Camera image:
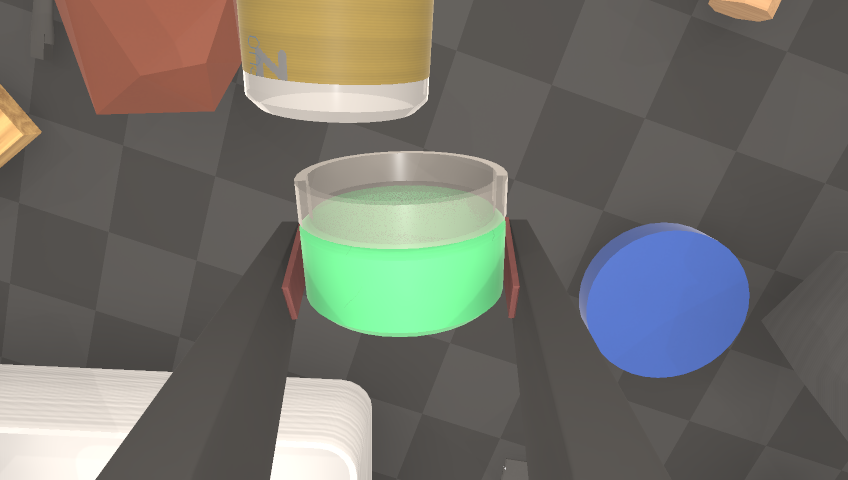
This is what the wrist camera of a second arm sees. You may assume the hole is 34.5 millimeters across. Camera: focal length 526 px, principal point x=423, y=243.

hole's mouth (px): x=401, y=173
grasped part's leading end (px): x=338, y=105
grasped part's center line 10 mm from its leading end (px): x=338, y=44
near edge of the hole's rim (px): x=408, y=200
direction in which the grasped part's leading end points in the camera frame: [-0.06, 0.90, 0.42]
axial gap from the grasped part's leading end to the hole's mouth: 12.1 mm
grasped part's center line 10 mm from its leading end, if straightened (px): x=334, y=44
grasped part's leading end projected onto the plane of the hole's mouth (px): x=343, y=173

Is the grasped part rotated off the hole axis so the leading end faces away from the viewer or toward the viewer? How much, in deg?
4 degrees away

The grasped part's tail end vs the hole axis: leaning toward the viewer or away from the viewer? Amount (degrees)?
4 degrees toward

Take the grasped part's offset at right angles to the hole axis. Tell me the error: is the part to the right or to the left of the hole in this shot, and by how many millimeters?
To the left, 10.5 millimeters

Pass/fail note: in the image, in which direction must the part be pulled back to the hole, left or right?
Right
